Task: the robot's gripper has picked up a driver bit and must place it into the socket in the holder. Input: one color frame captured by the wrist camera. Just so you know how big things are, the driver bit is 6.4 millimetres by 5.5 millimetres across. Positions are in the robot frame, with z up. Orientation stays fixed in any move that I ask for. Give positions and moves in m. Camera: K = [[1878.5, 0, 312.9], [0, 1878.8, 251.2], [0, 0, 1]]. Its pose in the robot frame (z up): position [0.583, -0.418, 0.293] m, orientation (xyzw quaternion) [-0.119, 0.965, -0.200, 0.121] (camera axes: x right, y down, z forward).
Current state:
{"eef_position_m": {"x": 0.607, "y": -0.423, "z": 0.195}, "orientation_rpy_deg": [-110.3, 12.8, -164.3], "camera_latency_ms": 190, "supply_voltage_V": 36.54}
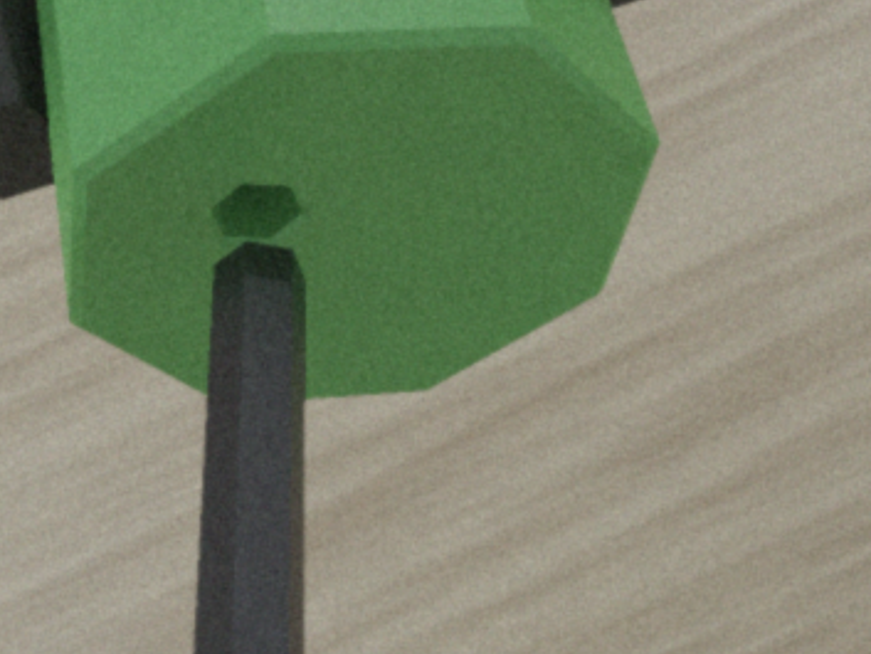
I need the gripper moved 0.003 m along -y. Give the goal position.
{"x": 0.607, "y": -0.426, "z": 0.195}
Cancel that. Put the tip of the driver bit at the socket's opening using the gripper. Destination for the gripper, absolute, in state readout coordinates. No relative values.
{"x": 0.609, "y": -0.428, "z": 0.192}
